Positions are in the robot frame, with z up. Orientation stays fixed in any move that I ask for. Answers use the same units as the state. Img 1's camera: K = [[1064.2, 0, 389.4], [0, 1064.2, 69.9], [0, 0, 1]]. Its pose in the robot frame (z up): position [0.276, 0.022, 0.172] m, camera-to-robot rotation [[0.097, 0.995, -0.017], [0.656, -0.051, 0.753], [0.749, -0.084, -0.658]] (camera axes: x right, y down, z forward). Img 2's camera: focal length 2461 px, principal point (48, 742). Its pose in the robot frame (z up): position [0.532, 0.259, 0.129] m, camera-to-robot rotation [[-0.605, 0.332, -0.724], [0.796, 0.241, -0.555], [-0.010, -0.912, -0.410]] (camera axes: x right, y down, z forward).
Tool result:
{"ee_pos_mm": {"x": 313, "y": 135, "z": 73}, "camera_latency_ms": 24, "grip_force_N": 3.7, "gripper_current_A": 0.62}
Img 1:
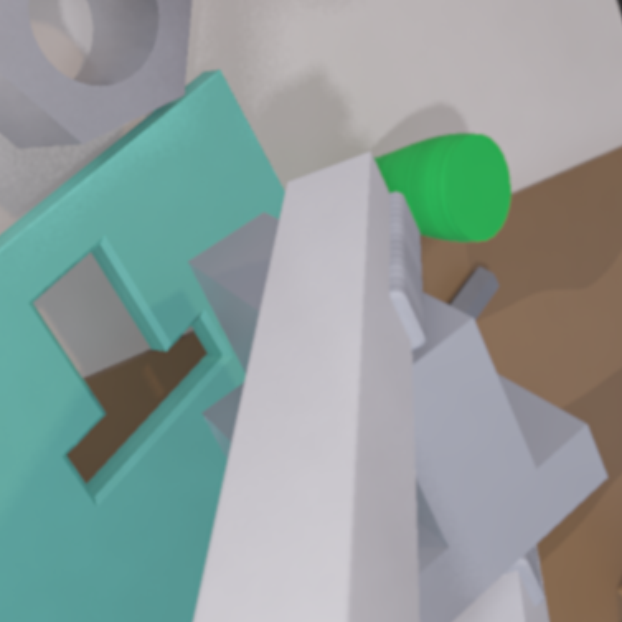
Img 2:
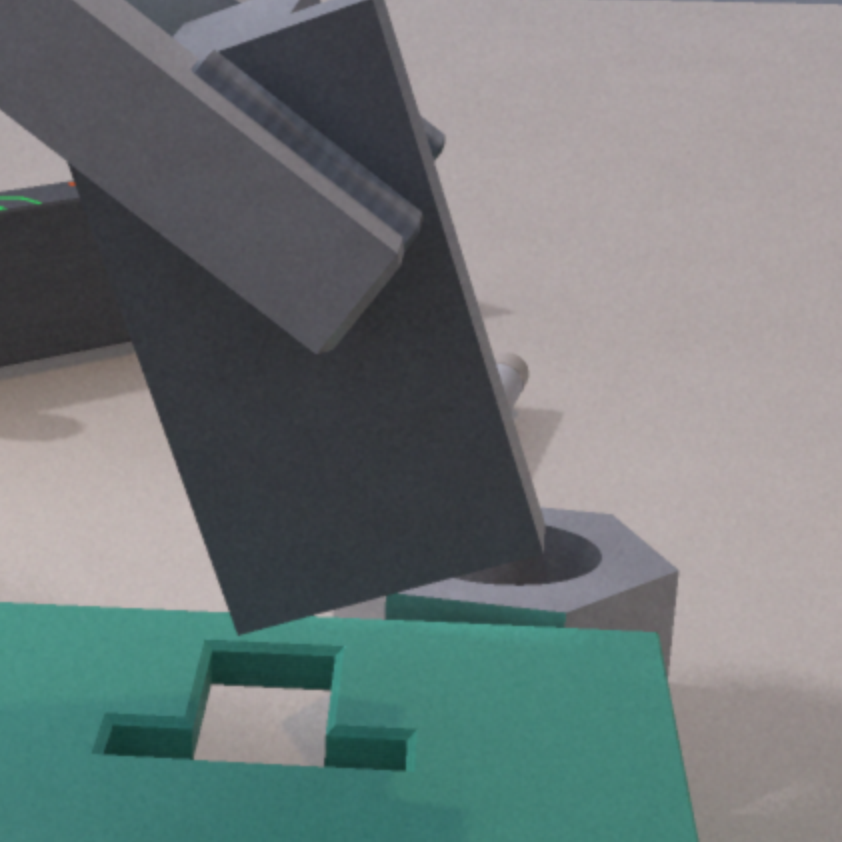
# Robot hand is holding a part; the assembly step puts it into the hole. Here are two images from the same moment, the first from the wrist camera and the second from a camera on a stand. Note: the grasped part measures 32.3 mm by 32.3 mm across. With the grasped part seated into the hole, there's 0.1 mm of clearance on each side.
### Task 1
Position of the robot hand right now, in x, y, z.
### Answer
{"x": 313, "y": 135, "z": 73}
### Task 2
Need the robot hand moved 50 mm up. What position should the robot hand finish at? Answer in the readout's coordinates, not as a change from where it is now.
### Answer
{"x": 313, "y": 135, "z": 123}
